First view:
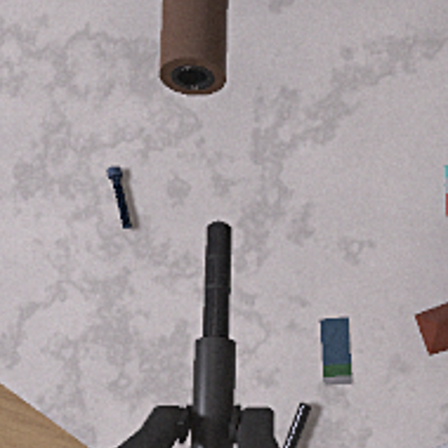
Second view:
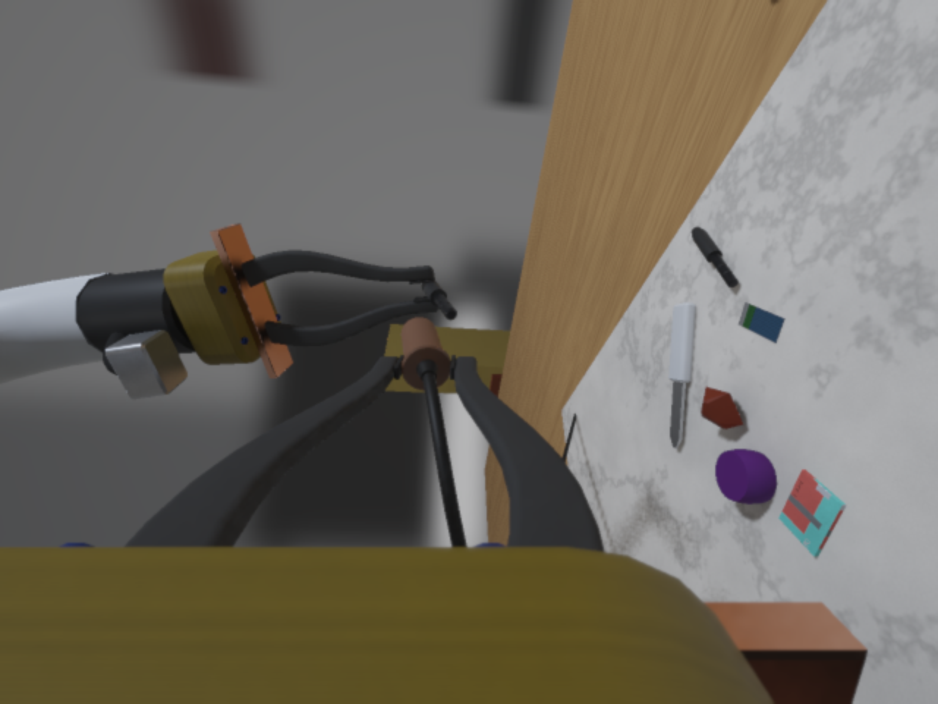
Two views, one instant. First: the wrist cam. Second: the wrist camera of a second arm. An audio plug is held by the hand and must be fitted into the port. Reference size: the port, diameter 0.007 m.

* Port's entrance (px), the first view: (192, 77)
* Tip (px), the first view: (219, 225)
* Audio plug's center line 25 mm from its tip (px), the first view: (216, 322)
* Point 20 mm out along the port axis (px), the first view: (189, 161)
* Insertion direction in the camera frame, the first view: [0.01, -0.99, 0.14]
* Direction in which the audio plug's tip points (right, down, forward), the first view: [0.01, -0.97, 0.23]
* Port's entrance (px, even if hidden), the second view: (419, 334)
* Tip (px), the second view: (451, 314)
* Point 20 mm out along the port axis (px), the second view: (415, 317)
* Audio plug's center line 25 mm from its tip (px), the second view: (440, 300)
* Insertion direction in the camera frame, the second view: [0.19, 0.41, -0.89]
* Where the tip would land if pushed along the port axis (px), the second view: (461, 336)
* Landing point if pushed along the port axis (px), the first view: (222, 118)
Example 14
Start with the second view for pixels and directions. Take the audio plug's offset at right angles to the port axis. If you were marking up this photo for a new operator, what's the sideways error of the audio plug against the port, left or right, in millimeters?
Right, 16.8 mm
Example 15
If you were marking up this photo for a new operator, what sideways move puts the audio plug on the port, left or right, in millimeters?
Left, 16.8 mm
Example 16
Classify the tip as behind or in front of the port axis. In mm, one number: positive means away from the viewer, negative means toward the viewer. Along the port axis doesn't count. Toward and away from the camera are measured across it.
+7.5
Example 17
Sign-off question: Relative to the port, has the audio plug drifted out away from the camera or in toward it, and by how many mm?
Out away from the camera, 7.5 mm
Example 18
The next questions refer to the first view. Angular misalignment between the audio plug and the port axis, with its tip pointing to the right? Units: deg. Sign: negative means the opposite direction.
0
